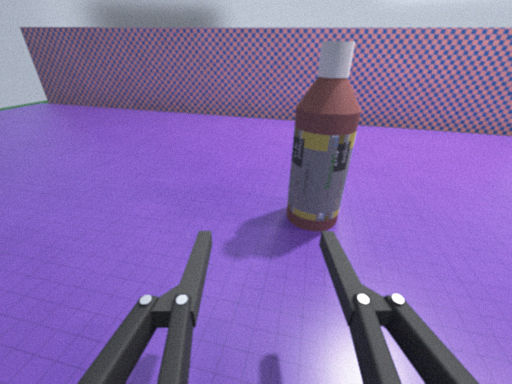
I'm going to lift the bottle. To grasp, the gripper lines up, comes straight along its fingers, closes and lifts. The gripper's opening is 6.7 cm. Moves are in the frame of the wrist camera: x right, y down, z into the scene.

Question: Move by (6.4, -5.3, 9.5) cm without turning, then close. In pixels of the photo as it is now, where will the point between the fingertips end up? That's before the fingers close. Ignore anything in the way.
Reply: (326, 167)

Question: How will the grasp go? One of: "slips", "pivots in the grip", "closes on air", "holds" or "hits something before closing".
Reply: slips

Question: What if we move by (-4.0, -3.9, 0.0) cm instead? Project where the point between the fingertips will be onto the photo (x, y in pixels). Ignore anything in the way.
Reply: (202, 174)

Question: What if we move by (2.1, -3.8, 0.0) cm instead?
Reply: (300, 176)

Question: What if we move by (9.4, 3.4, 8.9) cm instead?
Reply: (358, 255)

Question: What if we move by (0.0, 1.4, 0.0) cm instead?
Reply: (266, 261)

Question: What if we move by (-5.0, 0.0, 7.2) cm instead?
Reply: (208, 223)

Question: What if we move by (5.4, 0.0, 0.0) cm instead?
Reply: (353, 238)

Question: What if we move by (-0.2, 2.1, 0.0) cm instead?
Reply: (262, 272)

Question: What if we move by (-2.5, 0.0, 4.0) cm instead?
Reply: (231, 228)
